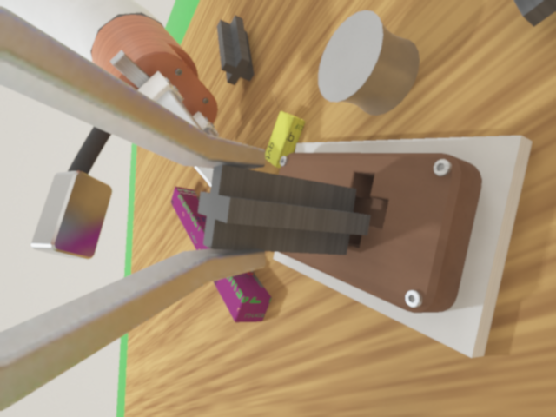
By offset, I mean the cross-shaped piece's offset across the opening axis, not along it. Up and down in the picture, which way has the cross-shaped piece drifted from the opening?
Down

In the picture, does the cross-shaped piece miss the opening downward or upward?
It misses downward in the picture.

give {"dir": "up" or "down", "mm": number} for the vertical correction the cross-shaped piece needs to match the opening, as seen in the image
{"dir": "up", "mm": 5.6}

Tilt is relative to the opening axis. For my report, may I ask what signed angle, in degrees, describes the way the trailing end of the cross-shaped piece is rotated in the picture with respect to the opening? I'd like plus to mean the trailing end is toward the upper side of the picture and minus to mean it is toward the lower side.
-3°

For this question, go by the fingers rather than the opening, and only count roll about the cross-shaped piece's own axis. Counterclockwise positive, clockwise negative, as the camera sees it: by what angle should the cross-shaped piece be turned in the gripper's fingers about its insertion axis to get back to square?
6°

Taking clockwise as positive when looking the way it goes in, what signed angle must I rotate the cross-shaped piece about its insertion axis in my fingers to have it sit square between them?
-6°

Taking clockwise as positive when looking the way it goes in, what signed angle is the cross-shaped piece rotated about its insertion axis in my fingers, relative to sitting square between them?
6°
